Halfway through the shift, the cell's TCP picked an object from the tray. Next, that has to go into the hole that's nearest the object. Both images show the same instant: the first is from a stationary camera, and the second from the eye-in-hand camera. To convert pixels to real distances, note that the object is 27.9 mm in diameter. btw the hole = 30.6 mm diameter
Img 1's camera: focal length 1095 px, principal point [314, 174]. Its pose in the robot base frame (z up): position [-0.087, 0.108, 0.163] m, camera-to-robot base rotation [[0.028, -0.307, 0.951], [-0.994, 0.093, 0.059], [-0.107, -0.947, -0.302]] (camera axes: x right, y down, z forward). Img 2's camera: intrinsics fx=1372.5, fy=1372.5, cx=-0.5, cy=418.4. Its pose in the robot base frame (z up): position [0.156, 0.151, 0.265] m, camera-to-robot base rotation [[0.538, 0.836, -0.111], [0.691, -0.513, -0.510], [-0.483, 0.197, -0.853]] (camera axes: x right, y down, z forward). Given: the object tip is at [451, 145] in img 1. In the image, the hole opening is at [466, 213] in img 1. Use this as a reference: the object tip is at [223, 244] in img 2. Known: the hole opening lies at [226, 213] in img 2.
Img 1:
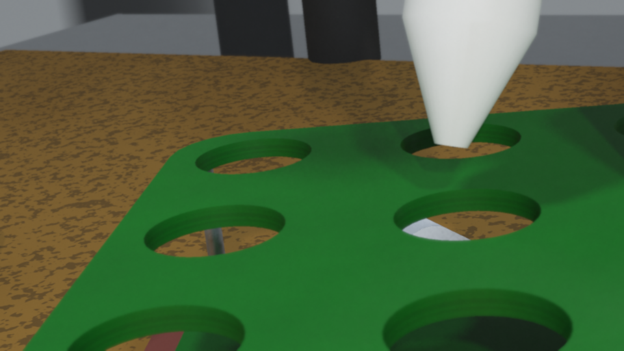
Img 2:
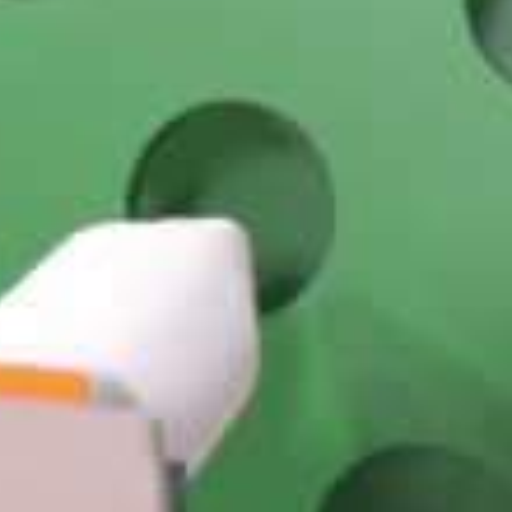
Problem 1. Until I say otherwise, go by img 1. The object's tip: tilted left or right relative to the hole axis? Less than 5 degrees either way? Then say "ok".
left
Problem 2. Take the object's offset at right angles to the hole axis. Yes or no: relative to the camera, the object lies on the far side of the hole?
Yes
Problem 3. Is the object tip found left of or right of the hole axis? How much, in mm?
2.2 mm left
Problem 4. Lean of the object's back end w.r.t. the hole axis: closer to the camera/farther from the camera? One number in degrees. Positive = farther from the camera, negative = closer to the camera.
+15
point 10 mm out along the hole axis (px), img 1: [463, 167]
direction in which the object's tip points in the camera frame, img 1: [-0.14, 0.99, 0.07]
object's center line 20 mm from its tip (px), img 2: [161, 315]
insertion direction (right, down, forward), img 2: [0.48, -0.20, 0.85]
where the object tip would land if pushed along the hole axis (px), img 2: [257, 235]
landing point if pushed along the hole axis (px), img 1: [455, 205]
